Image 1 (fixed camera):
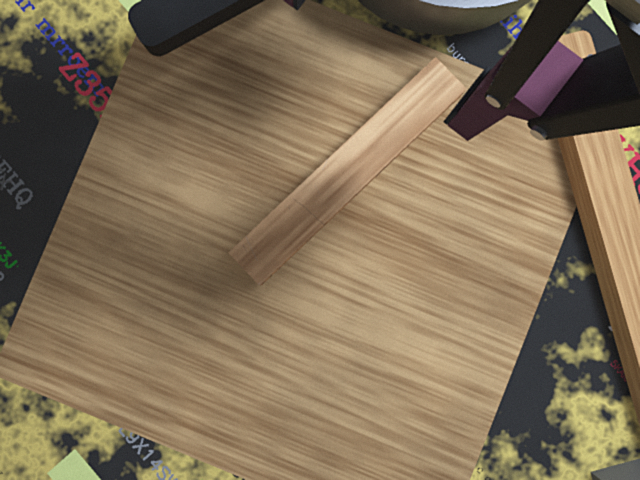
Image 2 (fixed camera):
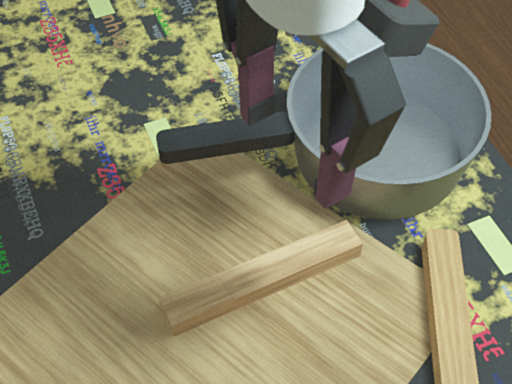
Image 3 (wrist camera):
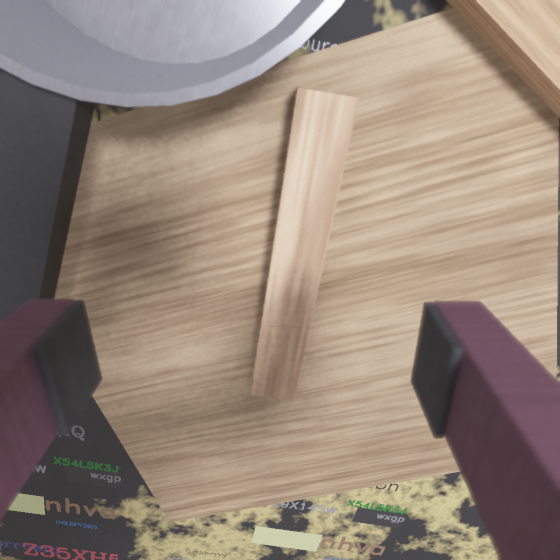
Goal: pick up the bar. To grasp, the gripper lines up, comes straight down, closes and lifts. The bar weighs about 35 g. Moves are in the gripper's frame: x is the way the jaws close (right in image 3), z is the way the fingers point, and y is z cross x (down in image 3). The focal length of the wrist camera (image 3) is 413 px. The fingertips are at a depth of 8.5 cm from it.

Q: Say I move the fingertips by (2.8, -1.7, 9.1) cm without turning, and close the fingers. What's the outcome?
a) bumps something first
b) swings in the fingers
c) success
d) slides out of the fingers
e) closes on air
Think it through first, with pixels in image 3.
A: Open fingertips: (257, 169) and (429, 169)
Their height above the table: 2.4 cm
Way in: clear.
Between the pads: nothing. They close 0.7 cm short of it.
Answer: e
